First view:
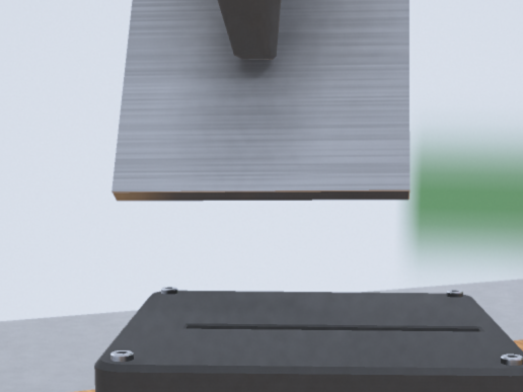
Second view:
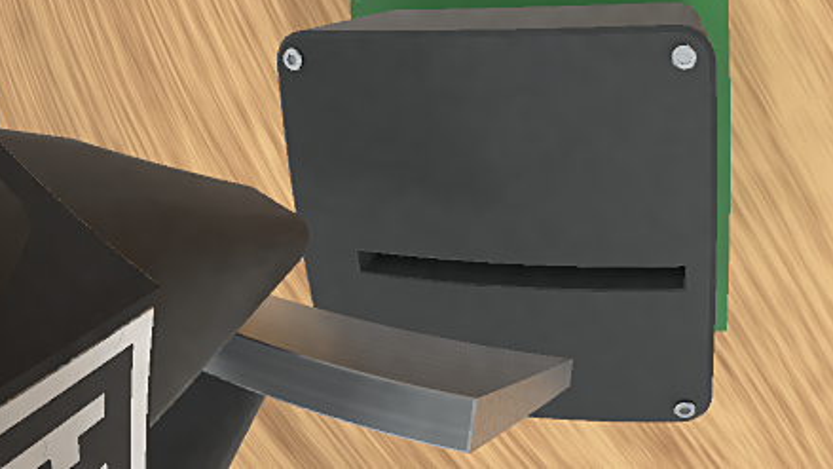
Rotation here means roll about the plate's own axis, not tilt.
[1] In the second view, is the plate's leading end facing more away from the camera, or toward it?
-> Away
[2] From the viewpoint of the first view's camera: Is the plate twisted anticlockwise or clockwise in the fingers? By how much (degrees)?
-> 23° clockwise
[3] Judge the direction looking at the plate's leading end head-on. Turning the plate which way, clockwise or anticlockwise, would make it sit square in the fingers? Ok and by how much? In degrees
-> 23° anticlockwise
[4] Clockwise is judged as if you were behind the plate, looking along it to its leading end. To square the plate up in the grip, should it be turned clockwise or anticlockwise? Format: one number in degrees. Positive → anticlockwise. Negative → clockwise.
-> -23
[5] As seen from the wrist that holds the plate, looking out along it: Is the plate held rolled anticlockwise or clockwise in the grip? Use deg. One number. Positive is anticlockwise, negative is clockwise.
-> 23
